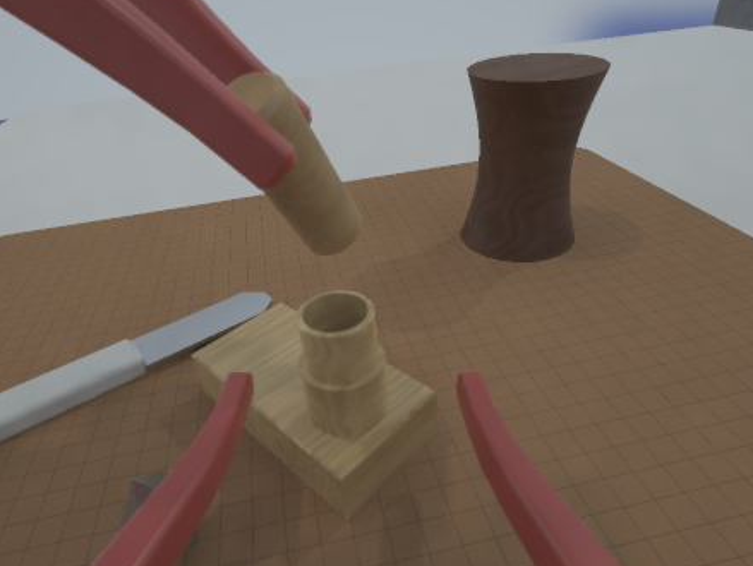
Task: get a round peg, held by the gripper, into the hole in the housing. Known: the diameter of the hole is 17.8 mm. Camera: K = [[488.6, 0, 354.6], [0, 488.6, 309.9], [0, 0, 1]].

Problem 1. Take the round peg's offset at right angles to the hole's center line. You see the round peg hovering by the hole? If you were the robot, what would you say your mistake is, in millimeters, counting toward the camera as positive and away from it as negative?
-18 mm
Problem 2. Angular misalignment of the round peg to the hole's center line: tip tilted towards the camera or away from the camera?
Away
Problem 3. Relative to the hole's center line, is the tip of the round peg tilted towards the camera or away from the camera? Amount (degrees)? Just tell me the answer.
24 degrees away
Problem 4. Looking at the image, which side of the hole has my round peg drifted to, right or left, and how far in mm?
Right, 3 mm
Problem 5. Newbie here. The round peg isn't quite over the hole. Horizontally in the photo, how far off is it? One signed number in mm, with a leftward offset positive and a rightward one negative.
-3 mm
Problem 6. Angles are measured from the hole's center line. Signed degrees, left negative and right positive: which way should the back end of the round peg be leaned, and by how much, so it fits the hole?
+18°
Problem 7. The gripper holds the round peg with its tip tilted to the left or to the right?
The tip is tilted to the right.
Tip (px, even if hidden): [335, 232]
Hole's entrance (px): [335, 311]
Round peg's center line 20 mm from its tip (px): [304, 187]
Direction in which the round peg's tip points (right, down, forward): [0.35, 0.43, 0.83]
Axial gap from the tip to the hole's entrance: 14 mm
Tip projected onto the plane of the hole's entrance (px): [340, 274]
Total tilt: 30 degrees
